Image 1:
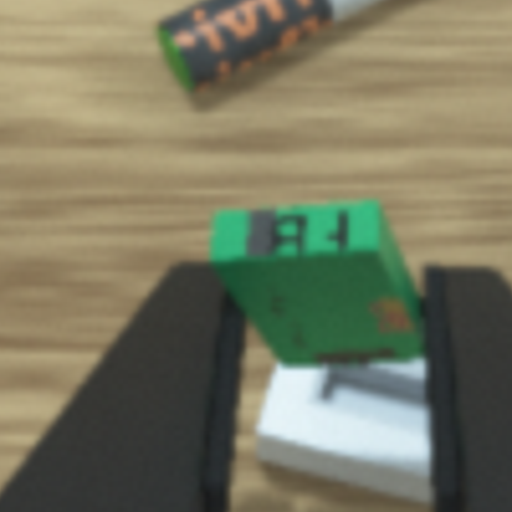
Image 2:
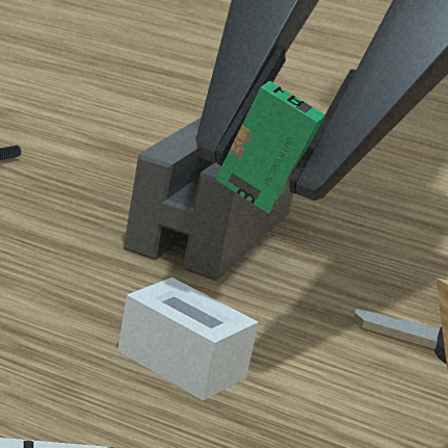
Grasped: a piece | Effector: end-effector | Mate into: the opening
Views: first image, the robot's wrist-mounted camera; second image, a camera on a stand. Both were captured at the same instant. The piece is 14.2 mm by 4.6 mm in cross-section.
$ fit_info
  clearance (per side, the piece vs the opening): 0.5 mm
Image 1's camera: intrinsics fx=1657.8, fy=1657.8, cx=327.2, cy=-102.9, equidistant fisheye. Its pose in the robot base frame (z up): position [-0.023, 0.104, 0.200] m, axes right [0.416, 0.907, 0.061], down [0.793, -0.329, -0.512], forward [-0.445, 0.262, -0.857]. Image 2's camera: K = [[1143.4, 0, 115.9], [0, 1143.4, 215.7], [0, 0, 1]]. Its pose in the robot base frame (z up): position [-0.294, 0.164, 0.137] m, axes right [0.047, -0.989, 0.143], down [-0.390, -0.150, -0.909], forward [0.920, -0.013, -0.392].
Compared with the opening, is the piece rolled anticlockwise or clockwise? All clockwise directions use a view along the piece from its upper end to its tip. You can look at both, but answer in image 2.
Anticlockwise
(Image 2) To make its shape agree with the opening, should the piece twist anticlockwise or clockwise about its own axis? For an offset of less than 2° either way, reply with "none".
Clockwise
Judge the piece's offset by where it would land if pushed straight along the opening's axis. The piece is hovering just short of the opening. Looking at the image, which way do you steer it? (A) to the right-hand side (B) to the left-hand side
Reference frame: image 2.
B
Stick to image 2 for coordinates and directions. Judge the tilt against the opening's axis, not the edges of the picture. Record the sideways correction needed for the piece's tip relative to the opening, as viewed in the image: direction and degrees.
Right, 13°
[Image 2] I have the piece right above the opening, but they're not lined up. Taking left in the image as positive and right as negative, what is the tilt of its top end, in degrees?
-13°
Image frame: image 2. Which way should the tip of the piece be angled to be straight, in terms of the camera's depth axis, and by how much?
Toward the camera, 12°
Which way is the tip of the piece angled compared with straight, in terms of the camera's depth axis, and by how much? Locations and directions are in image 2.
Away from the camera, 12°
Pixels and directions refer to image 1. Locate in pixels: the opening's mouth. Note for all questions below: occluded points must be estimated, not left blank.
[390, 392]
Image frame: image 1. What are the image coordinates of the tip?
[356, 343]
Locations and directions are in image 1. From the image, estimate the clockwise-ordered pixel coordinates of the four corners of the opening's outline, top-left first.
[332, 352], [460, 385], [449, 431], [319, 397]
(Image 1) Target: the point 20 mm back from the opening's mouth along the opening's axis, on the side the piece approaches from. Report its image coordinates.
[409, 346]
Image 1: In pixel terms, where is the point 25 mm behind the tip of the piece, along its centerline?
[294, 232]
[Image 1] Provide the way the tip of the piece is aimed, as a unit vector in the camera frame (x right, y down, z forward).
[0.22, 0.60, 0.77]
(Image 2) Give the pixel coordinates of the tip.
[245, 192]
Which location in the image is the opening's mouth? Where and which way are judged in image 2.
[192, 308]
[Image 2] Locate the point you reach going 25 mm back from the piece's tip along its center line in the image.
[292, 102]
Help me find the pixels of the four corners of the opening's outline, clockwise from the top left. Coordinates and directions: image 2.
[160, 298], [175, 292], [225, 318], [210, 325]
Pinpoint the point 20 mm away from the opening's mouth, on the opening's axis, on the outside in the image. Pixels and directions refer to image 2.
[207, 230]
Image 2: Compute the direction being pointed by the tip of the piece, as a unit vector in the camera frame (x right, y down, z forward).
[-0.33, 0.75, 0.57]
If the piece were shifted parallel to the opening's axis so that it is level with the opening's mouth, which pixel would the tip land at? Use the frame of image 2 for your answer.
[221, 312]
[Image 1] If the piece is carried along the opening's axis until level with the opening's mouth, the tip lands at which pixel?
[335, 415]
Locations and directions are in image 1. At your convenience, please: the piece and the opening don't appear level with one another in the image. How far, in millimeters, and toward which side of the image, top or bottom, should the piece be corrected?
Toward the top, 2.8 mm
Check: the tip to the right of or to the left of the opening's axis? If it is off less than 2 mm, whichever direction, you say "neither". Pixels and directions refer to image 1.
Left
